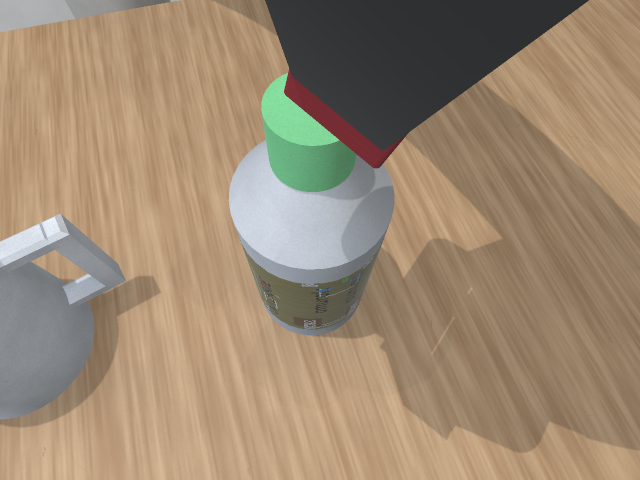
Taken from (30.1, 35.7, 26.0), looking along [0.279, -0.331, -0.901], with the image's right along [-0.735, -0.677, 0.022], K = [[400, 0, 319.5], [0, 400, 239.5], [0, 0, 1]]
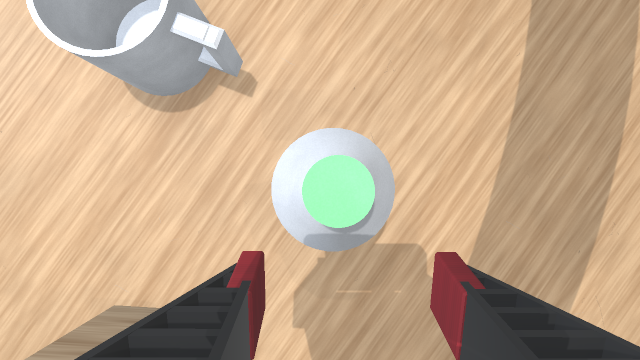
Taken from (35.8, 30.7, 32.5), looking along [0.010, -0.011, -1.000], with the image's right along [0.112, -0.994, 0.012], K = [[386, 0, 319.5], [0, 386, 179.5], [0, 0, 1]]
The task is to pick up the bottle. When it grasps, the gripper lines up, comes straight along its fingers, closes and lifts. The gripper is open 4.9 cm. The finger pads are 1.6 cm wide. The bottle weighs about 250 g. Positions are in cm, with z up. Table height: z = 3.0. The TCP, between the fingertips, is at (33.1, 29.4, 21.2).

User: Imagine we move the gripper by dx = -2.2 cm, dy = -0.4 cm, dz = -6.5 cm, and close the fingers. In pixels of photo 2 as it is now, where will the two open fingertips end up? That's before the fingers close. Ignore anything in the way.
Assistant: (285, 293) and (392, 293)

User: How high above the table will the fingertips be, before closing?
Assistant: 11.7 cm

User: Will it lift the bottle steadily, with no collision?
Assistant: No.

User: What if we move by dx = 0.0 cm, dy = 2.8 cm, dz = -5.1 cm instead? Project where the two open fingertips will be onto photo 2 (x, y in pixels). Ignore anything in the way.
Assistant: (216, 242) and (331, 243)
